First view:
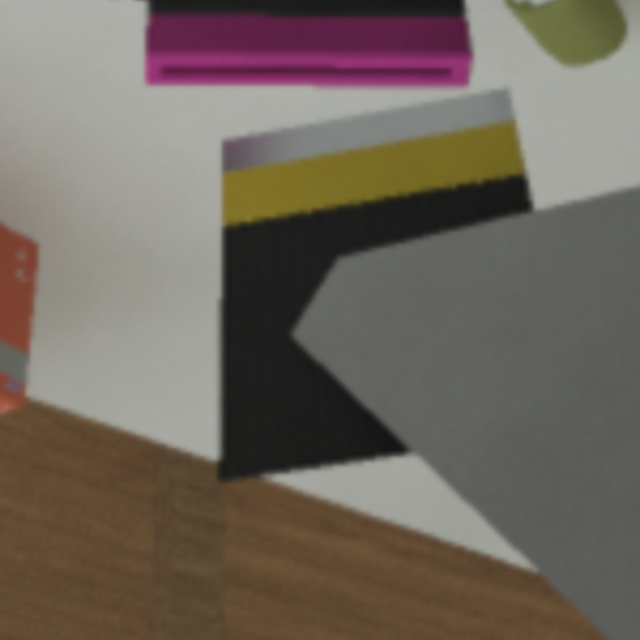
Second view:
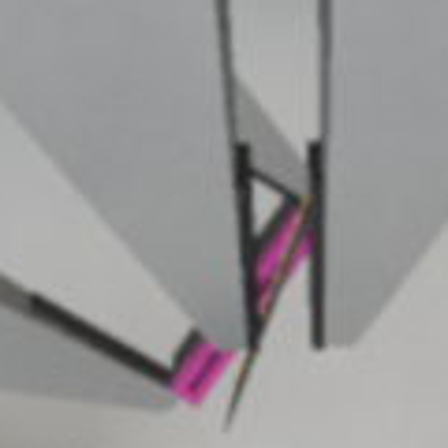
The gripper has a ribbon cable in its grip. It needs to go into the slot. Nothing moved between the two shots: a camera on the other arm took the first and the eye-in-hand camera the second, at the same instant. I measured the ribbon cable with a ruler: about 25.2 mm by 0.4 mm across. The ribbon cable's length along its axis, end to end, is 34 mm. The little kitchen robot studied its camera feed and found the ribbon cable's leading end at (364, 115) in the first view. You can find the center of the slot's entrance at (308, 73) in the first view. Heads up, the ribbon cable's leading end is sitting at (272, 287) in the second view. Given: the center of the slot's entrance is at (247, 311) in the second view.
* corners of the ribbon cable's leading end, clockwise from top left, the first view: (229, 138), (501, 88), (502, 92), (230, 142)
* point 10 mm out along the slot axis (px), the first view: (311, 160)
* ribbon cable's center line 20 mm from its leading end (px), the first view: (381, 297)
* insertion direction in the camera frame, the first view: [0.00, -0.70, 0.71]
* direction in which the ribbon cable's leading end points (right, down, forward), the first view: [-0.01, -0.63, 0.78]
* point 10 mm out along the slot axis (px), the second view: (251, 324)
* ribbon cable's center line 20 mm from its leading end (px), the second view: (271, 303)
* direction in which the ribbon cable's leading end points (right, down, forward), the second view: [0.01, -0.15, 0.99]
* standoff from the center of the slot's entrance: 4.9 mm
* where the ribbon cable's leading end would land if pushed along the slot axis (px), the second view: (269, 282)
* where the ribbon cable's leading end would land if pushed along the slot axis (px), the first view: (361, 74)
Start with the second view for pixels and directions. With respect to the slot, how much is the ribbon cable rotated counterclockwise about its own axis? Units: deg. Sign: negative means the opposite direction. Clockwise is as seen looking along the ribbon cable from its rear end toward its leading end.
15
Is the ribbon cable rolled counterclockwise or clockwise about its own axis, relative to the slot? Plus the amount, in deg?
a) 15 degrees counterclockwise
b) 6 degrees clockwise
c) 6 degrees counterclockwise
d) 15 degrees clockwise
a
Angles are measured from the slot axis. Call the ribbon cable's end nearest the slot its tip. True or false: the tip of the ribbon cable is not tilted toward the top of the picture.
True
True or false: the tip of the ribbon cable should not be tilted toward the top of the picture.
False
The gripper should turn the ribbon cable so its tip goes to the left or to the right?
So the tip goes to the left.
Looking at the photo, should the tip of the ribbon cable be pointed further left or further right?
It should be pointed further left.
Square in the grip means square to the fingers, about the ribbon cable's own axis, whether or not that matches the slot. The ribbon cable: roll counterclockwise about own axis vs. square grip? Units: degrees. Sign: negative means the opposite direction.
-23
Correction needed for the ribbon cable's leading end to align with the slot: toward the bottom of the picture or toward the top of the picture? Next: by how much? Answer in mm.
3.8 mm down
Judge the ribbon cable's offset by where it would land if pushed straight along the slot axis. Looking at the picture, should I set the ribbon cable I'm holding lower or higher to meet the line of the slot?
lower
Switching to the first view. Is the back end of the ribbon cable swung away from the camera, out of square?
No
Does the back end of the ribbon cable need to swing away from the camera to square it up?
Yes
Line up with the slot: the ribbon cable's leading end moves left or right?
left
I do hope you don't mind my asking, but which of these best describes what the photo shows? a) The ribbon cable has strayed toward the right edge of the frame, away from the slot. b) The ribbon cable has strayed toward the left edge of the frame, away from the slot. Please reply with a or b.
a
